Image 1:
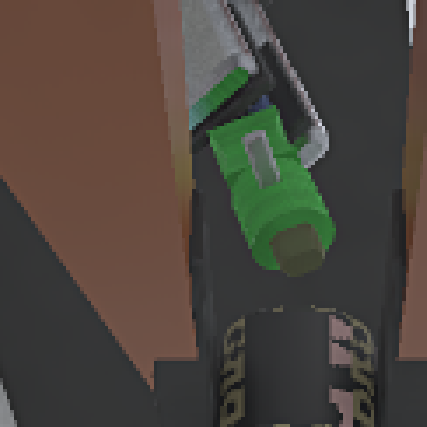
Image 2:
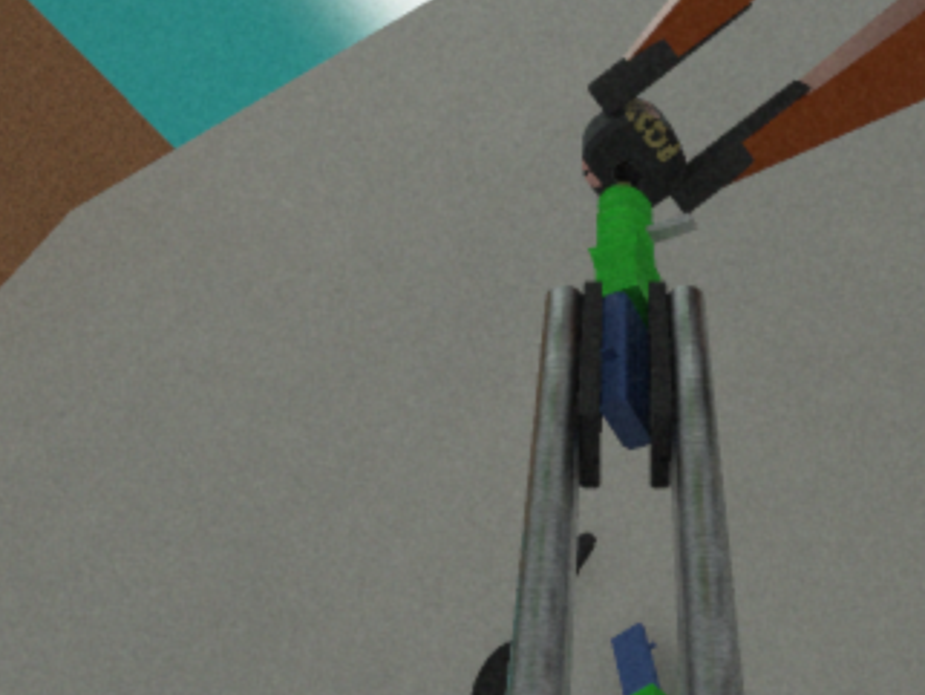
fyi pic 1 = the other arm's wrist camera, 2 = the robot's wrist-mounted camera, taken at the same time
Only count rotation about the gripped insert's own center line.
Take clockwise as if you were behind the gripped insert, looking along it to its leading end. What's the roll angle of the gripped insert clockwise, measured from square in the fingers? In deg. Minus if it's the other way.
-23

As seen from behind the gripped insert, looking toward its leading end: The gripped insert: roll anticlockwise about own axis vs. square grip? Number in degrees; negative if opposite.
23
